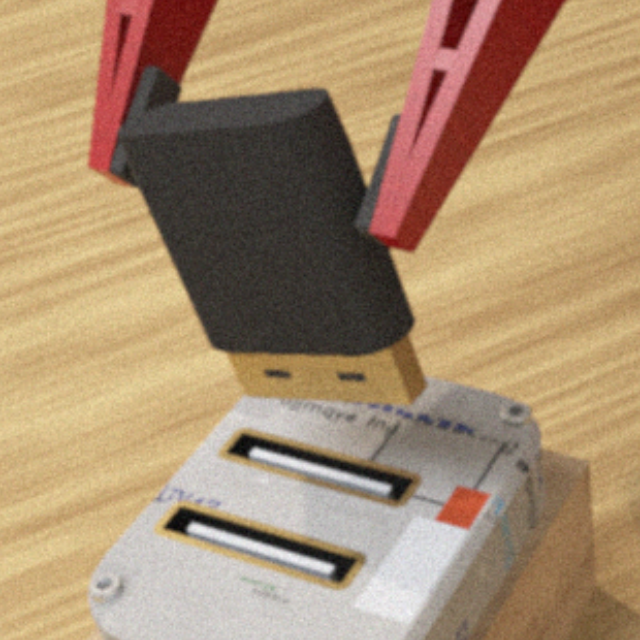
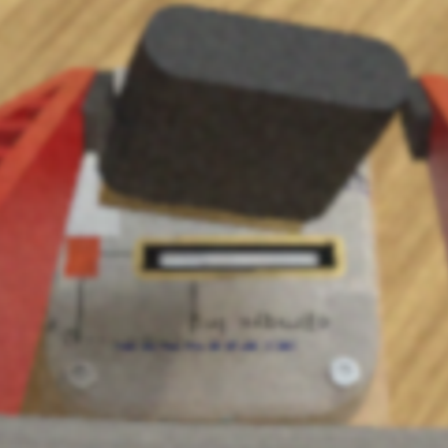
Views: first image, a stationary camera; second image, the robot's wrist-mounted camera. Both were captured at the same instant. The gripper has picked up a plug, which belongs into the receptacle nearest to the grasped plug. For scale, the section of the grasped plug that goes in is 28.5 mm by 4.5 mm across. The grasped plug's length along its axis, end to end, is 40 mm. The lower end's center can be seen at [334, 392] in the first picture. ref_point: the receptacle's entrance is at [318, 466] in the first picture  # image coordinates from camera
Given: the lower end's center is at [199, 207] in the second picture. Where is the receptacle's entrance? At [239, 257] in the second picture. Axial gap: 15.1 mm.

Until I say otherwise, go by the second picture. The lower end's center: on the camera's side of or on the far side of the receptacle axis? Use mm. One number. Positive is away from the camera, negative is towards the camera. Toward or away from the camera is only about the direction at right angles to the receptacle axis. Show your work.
The second picture: lower end at [199, 207], receptacle at [239, 257]
The first picture: lower end at [334, 392], receptacle at [318, 466]
Let g be the gap along the axis, d the offset away from the second picture's camera, and s the offset to the right in the second picture
s ≈ -5.4 mm
In the second picture it looks 6.8 mm out along the axis: 0.46 g + 0.89 d + 0.03 s = 6.8
In the first picture it looks 9.1 mm out along the axis: 0.74 g - 0.52 d + 0.41 s = 9.1
Solving: g = 15.2 mm, d = -0.1 mm
Final answer: -0.1

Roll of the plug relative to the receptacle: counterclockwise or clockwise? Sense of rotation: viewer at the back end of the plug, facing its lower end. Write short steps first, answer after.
Across its lower end, its midline runs from [97, 192] to [299, 222]
Matched to the receptacle, that would run from [97, 195] to [299, 218]
So it's rolled about 2° clockwise
Final answer: clockwise

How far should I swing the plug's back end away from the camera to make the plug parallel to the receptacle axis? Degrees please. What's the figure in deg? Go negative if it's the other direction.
4

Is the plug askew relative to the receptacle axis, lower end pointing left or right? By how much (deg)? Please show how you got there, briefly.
Lower end at [199, 207]
30 mm back along its center line: [257, 100]
If it were straight, that would be at [193, 82]
The difference has a component of 63.2 px right
At about 8.45 px/mm, that's 63.2 / 8.45 = 7.5 mm
Its back end leans asin(7.5 / 30) = 14° that way, so its lower end points left
Final answer: left, 14°
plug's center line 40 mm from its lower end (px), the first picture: [219, 113]
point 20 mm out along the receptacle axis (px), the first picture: [292, 356]
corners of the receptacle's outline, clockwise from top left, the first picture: [242, 432], [415, 479], [399, 502], [224, 453]
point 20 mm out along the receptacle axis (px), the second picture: [239, 188]
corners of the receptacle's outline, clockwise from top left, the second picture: [141, 243], [336, 241], [337, 270], [140, 272]
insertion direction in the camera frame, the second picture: [0.00, 0.58, 0.81]
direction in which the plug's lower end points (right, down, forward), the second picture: [-0.25, 0.51, 0.82]
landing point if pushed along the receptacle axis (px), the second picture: [202, 258]
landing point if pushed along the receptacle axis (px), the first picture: [351, 474]

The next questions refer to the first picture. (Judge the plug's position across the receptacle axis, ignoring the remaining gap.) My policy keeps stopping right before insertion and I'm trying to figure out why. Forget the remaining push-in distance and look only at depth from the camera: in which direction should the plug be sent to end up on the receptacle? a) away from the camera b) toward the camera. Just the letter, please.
a

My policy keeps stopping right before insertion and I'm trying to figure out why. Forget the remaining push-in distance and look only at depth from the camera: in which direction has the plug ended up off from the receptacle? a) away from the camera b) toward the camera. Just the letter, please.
b
